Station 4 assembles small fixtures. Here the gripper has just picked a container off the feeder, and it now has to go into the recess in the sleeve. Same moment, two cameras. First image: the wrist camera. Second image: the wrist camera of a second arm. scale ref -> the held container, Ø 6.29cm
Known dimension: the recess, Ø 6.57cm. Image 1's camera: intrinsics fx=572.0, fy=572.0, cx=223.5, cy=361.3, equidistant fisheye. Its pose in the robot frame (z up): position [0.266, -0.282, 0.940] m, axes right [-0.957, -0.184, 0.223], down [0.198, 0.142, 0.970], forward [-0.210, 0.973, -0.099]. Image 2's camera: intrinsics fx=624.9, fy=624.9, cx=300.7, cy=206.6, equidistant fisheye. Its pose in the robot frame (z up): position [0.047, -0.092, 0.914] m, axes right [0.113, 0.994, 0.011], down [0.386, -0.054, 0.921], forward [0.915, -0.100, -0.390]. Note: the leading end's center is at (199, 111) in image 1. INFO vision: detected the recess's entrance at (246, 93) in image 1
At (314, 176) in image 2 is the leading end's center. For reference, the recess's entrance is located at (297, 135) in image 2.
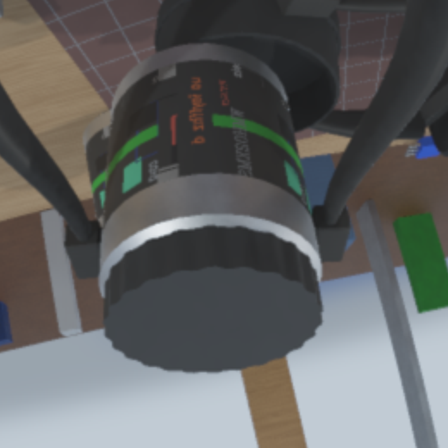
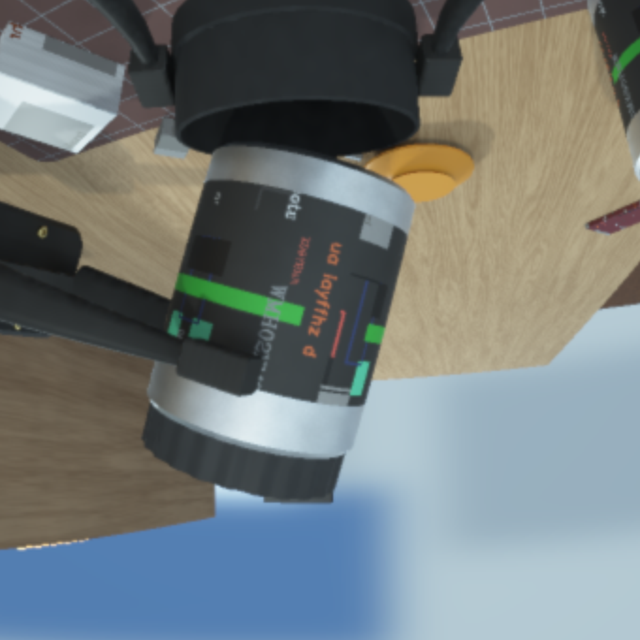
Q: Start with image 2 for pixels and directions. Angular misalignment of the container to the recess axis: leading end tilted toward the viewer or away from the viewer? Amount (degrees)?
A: Away, 1°
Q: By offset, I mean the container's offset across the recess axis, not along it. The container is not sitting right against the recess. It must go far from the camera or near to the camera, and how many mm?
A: Near to the camera, by 16.1 mm.
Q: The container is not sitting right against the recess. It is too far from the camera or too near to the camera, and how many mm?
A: Too far from the camera, by 16.1 mm.
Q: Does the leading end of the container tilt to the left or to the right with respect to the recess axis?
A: Right
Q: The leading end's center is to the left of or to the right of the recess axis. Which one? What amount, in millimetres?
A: Right, 4.4 mm
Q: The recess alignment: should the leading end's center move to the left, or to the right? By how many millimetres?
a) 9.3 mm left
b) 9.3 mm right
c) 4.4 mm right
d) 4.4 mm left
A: d
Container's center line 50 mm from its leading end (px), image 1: (206, 216)
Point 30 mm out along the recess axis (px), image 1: (244, 163)
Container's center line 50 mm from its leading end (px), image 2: (272, 337)
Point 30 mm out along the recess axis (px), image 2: (302, 242)
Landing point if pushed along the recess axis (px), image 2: (313, 147)
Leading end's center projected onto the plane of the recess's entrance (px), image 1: (200, 92)
